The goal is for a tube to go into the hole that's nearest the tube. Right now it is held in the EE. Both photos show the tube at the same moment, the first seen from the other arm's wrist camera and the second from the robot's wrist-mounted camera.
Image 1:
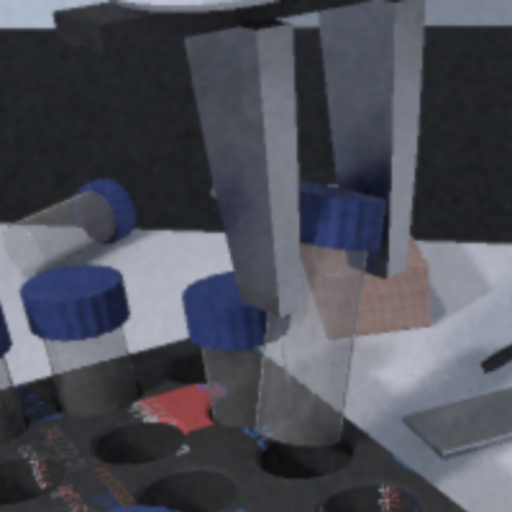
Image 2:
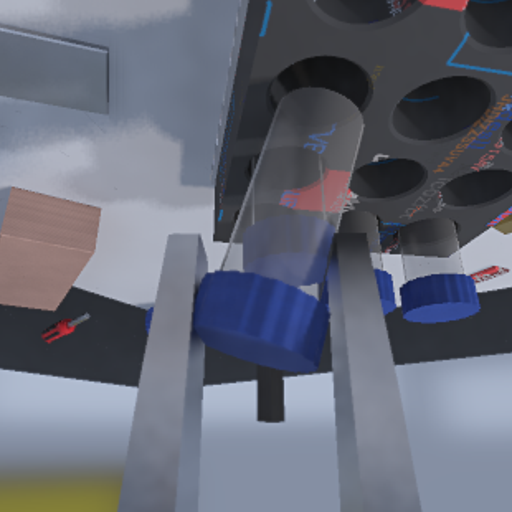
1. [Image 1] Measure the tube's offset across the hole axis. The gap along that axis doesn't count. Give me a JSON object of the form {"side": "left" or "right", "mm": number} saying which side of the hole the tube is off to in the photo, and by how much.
{"side": "left", "mm": 2}

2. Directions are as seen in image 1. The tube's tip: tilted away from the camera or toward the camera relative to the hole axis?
toward

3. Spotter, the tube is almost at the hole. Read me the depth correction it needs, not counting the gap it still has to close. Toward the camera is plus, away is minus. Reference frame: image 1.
+2 mm

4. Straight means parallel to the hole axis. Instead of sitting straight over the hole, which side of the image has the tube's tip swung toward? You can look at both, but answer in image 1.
Left

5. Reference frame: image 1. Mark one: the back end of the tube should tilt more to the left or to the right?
left
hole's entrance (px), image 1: x=306, y=452
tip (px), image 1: x=297, y=435
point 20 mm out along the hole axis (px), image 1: x=298, y=391
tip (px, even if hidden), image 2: x=320, y=118
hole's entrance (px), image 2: x=318, y=97
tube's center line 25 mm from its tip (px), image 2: x=298, y=190
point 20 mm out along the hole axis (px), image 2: x=323, y=155
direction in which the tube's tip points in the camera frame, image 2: [0.28, -0.88, 0.39]
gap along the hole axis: 5 mm
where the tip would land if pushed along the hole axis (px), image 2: x=319, y=104
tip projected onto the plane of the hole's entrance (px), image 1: x=299, y=450

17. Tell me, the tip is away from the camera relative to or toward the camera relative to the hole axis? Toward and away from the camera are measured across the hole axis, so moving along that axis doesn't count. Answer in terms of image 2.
away

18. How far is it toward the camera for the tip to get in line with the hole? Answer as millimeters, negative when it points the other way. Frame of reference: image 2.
+3
